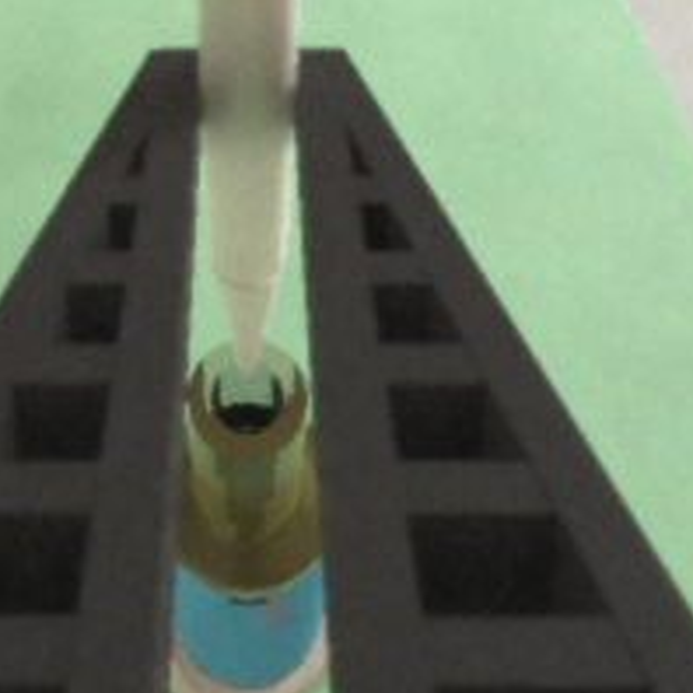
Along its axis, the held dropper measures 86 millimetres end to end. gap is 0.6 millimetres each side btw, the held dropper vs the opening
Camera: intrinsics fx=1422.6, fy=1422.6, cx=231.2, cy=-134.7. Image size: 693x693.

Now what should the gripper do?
It's lined up and straight, so guide it straight in.
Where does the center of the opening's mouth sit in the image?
x=247, y=397
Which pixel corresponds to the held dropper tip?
x=247, y=371
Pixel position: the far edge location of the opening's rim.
x=247, y=360
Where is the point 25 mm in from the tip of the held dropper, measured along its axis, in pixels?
x=247, y=284
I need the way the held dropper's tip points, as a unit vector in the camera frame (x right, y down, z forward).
[0.01, 0.64, 0.77]
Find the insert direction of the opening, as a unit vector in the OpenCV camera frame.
[0.01, 0.64, 0.76]
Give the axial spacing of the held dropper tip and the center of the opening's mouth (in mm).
9
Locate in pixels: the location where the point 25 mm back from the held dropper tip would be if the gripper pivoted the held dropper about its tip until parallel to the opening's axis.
x=246, y=283
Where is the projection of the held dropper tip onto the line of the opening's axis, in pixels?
x=247, y=371
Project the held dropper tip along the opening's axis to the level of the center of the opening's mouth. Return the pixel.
x=247, y=397
